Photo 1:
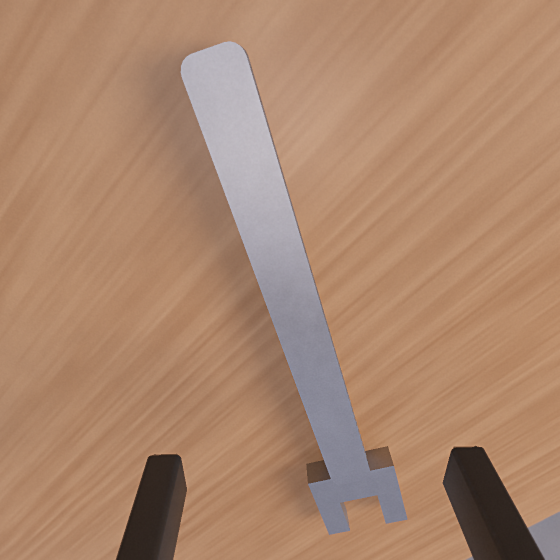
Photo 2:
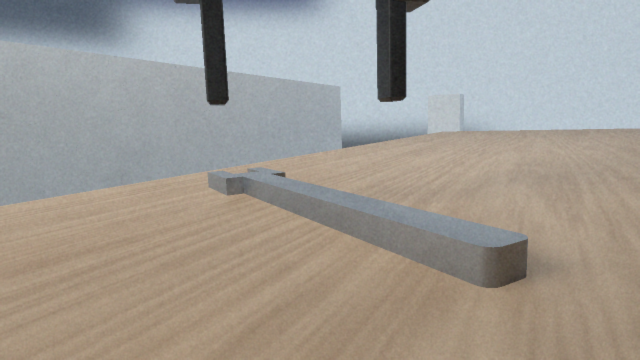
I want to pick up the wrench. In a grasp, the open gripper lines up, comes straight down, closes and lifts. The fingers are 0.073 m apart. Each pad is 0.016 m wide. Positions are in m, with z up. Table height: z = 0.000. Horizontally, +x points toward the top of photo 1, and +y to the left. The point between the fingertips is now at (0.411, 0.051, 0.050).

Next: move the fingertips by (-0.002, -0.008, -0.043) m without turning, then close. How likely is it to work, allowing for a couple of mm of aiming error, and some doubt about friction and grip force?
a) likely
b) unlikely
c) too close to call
c

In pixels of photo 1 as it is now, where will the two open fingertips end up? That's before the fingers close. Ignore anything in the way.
(228, 372) and (422, 368)

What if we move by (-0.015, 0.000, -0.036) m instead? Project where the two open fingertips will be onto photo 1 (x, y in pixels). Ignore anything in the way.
(207, 410) and (401, 405)

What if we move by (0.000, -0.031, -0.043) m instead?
(289, 367) and (483, 363)

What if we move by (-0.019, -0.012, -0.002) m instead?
(231, 503) and (466, 497)

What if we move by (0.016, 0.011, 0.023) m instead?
(105, 514) and (449, 505)

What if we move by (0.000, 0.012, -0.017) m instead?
(156, 423) and (386, 417)

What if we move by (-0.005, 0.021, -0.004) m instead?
(118, 469) and (365, 462)
